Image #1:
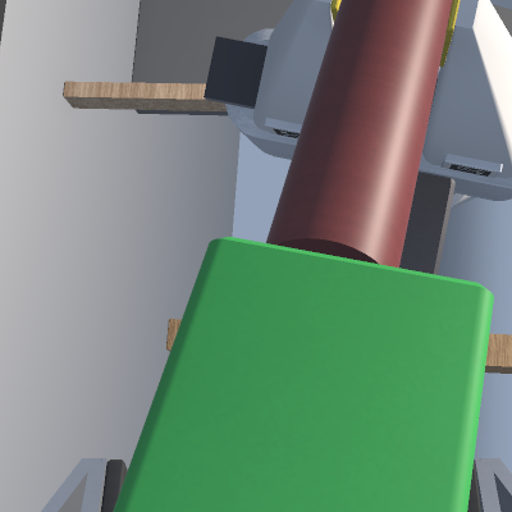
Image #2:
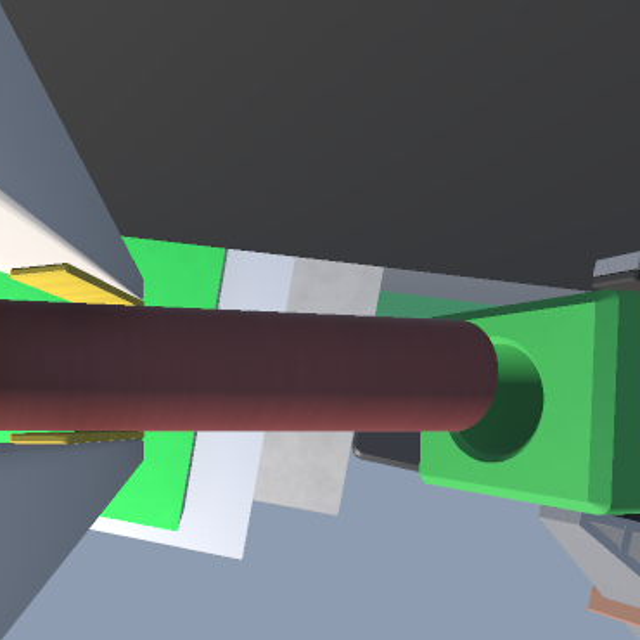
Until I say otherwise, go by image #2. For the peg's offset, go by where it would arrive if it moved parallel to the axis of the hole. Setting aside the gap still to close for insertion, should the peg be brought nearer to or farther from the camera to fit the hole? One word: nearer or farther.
farther
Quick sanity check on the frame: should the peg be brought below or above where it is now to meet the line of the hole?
Below
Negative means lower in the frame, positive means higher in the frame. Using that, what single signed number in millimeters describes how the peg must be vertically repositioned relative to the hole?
-4.6 mm
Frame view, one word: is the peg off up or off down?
up
